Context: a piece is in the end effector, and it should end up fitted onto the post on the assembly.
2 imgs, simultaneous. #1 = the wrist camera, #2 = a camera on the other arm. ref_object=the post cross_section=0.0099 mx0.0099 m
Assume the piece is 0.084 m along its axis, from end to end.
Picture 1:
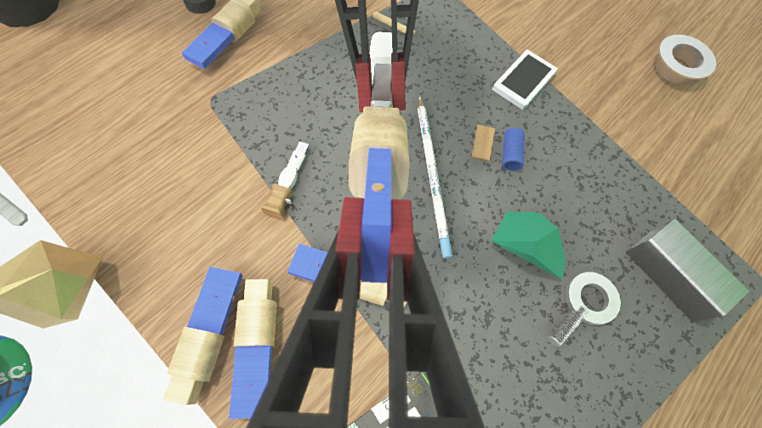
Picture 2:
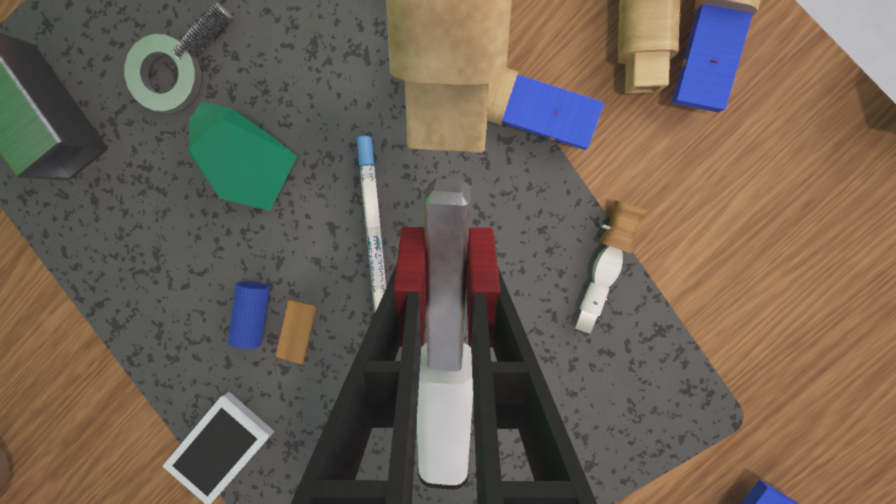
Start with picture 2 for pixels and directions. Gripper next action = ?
It's lined up and straight, so slide it straight on.

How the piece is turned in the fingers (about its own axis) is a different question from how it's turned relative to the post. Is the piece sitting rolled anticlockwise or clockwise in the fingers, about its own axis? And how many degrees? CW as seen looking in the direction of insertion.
0°
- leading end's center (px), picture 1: (380, 123)
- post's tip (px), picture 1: (381, 112)
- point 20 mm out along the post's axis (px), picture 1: (380, 132)
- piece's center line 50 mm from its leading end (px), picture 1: (378, 186)
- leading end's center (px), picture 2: (448, 136)
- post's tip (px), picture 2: (448, 185)
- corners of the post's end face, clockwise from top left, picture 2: (435, 177), (463, 179), (461, 193), (431, 191)
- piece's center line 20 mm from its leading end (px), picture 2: (450, 32)
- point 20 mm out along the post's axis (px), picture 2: (449, 94)
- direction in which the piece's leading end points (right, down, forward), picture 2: [-0.02, 0.81, 0.59]
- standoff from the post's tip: 11.4 mm
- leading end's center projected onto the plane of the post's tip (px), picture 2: (448, 185)
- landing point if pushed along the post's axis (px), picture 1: (381, 112)
